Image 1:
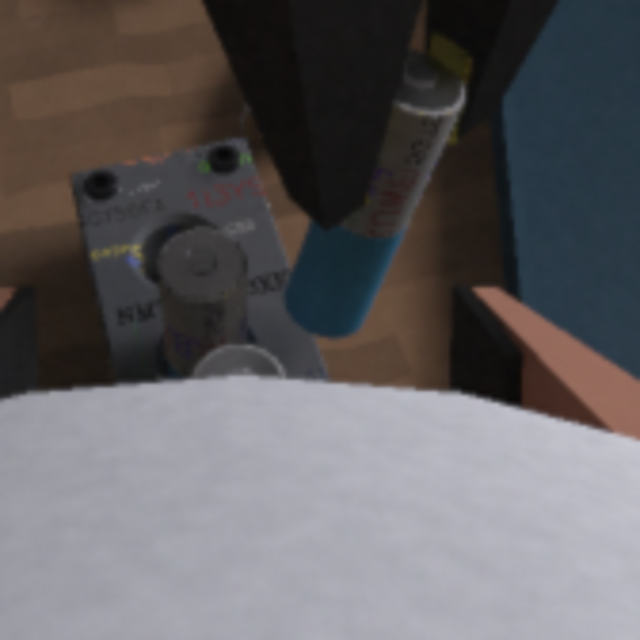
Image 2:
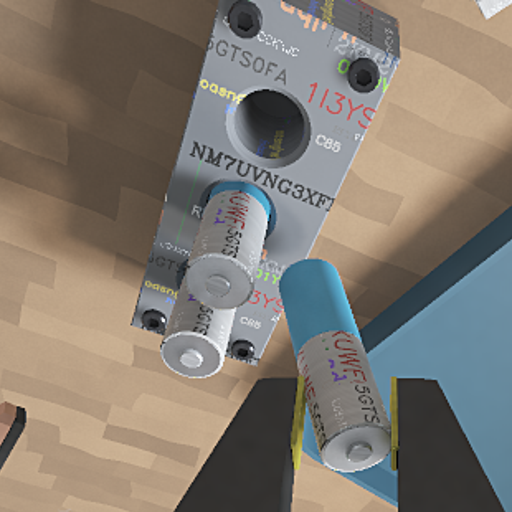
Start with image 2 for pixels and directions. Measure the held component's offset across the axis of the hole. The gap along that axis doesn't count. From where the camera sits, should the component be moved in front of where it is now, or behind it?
in front
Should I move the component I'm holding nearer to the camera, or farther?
I should move it nearer.
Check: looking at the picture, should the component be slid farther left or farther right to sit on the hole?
Farther left
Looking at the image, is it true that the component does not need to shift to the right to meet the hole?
Yes
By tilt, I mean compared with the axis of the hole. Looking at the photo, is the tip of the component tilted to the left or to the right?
To the left.
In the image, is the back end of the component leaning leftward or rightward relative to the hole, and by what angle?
Rightward, 15°
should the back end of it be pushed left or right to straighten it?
left
